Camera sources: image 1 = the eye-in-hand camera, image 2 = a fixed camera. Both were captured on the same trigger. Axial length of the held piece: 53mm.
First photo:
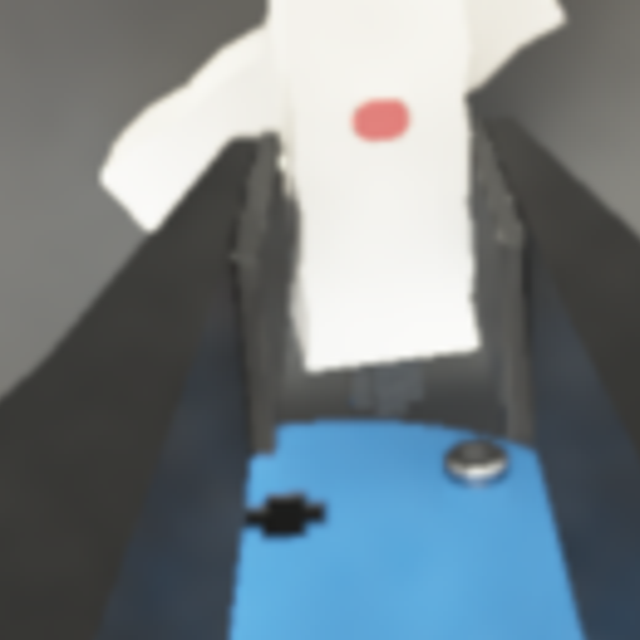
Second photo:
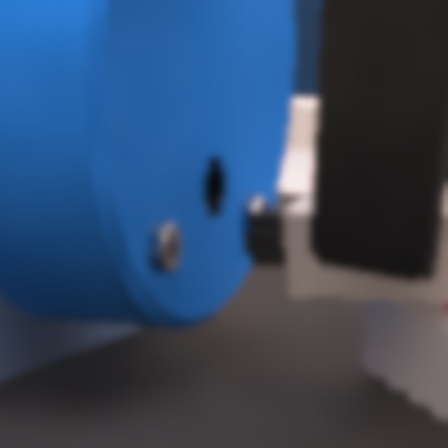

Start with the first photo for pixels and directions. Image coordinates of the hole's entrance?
(285, 515)

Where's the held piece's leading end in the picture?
(385, 396)

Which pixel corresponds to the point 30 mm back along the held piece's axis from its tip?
(370, 117)

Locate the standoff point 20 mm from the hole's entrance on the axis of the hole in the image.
(267, 334)

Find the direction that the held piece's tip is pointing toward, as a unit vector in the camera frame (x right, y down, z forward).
[0.05, 0.91, 0.41]

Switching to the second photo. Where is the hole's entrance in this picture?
(215, 187)

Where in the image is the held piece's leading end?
(253, 237)

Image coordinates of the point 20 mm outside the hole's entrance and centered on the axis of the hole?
(353, 195)

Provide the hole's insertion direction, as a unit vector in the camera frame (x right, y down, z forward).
[-0.94, -0.09, 0.32]

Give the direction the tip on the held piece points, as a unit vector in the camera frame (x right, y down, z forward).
[-0.94, -0.05, 0.34]

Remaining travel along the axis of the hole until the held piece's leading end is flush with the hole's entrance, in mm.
9.7 mm

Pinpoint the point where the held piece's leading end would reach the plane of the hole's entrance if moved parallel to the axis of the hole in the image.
(184, 232)

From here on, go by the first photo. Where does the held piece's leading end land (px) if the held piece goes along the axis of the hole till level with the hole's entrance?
(391, 480)

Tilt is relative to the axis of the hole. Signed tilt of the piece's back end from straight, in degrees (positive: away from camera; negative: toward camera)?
-3°

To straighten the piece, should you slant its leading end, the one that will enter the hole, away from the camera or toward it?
toward

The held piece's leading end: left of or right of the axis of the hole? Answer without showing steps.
Right

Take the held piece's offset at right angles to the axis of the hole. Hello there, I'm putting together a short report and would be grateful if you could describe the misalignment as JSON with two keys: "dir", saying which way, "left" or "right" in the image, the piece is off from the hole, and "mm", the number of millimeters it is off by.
{"dir": "right", "mm": 10.8}

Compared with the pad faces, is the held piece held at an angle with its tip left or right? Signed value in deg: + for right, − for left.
-1

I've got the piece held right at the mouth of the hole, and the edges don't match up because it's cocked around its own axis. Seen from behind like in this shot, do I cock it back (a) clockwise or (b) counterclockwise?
a

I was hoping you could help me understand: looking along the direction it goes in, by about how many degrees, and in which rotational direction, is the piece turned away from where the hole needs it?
9° counterclockwise

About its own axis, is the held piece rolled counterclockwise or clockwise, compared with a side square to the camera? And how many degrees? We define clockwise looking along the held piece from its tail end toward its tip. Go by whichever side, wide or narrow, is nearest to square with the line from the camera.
Can't tell exactly from this view: somewhere between 15° clockwise and 15° counterclockwise. I'd look again from closer, or from another side.

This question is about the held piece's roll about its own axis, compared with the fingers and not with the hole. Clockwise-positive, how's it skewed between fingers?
-9°

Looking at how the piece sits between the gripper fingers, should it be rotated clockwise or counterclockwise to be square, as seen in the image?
Clockwise

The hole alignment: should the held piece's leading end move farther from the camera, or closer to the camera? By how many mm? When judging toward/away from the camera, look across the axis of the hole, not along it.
Closer, 4.6 mm

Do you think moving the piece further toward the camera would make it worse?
No

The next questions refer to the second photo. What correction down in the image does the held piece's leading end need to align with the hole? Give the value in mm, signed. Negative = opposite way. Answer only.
-6.4

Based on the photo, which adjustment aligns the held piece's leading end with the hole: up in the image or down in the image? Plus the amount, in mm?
Up, 6.4 mm
